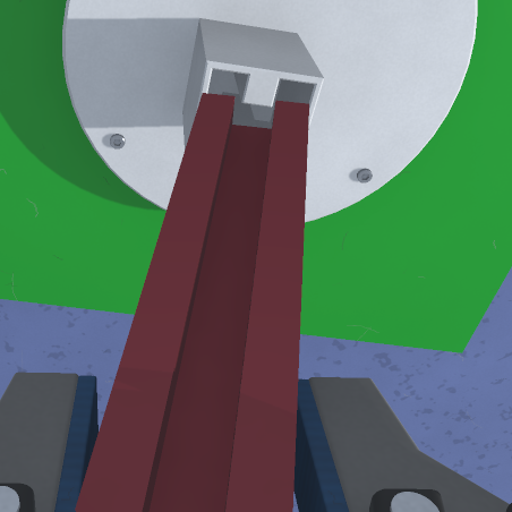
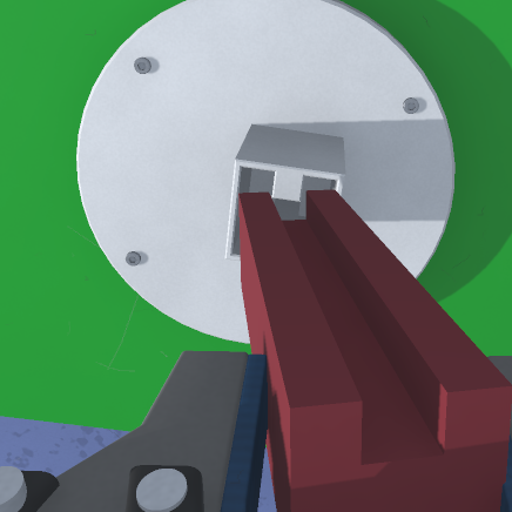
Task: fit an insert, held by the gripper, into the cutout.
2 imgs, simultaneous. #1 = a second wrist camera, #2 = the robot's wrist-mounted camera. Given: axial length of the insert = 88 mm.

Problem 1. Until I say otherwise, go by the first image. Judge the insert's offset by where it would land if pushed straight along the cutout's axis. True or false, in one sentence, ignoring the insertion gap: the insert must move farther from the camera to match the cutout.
True, it must move farther from the camera.
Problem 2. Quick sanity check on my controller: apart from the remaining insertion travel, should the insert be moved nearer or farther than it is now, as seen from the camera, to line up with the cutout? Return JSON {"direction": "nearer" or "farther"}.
{"direction": "farther"}
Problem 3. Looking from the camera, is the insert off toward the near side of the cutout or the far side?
Near side
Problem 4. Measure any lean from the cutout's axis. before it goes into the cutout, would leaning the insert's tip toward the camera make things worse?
yes
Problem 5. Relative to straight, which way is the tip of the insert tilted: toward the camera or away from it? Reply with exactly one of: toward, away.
toward
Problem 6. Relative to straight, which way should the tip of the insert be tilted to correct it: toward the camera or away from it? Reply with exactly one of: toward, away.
away
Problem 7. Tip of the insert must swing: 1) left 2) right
1
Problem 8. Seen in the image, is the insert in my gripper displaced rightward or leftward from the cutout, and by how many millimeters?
Leftward, 1.4 mm
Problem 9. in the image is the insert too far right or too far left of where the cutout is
too far left
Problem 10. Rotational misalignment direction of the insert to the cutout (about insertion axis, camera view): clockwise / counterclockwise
counterclockwise
